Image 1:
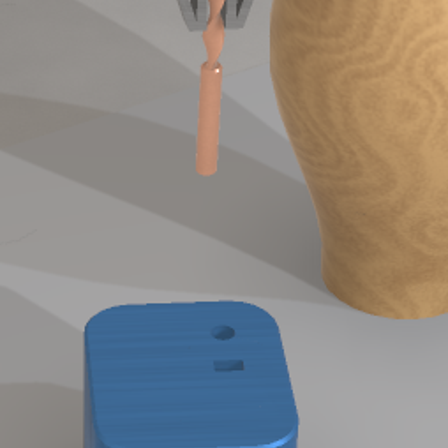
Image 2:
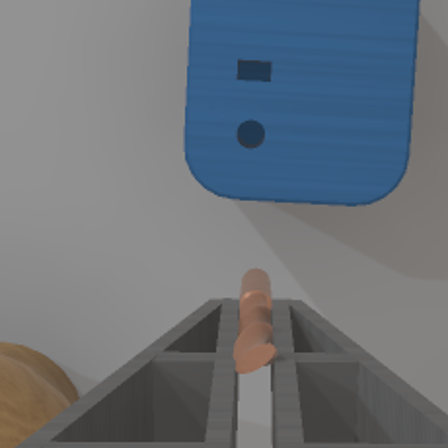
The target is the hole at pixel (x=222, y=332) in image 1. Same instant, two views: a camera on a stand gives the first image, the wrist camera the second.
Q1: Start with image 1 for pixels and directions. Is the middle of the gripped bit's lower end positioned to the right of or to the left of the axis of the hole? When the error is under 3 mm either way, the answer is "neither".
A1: left

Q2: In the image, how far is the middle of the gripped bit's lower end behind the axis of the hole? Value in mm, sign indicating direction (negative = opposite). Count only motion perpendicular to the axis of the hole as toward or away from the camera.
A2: 24

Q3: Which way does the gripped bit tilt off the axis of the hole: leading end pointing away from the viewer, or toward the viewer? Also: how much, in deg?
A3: 3.7° away

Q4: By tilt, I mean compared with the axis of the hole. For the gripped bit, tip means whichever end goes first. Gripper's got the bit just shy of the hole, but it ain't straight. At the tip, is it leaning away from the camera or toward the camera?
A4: Away

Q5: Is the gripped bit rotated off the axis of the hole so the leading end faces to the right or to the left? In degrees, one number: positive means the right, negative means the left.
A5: -0.7
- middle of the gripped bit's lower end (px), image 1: [206, 170]
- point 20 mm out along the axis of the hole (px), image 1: [226, 261]
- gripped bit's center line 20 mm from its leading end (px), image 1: [209, 99]
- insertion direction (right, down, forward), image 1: [0.02, 0.79, 0.62]
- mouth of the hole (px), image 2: [250, 134]
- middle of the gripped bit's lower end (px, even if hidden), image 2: [255, 282]
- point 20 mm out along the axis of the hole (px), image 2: [250, 139]
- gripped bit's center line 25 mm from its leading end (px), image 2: [255, 303]
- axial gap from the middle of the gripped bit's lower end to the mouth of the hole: 29 mm
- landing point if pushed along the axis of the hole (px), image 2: [255, 254]
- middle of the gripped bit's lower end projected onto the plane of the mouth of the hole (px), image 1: [201, 273]

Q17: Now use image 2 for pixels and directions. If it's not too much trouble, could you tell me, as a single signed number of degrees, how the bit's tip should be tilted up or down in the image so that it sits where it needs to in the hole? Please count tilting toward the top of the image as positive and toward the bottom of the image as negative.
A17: +3.7°

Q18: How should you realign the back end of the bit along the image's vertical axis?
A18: Tilt it down
